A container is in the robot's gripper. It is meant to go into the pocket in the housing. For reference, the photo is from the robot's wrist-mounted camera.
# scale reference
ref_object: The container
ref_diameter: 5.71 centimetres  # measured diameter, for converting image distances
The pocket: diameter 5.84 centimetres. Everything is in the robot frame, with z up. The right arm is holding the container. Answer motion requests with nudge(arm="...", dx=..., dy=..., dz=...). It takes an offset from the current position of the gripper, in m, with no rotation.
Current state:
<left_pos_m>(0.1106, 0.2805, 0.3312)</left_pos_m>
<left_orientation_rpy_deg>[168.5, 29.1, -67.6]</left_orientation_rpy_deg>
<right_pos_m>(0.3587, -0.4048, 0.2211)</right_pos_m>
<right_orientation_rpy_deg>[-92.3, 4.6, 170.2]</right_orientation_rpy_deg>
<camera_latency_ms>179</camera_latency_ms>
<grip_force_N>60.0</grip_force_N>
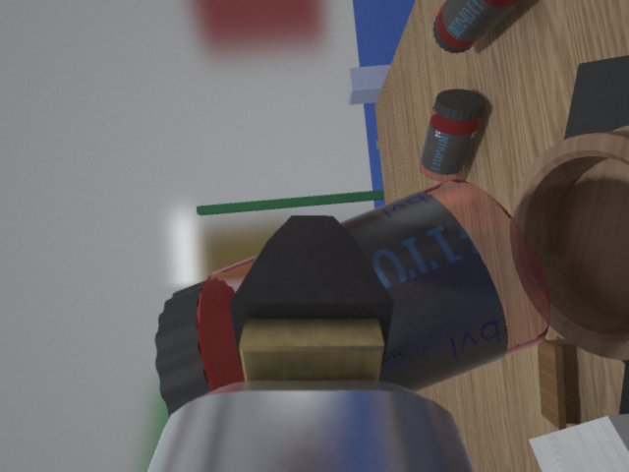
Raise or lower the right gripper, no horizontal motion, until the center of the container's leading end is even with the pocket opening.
nudge(arm="right", dx=0.0000, dy=0.0000, dz=-0.0321)
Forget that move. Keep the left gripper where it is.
nudge(arm="left", dx=0.0000, dy=0.0000, dz=0.0000)
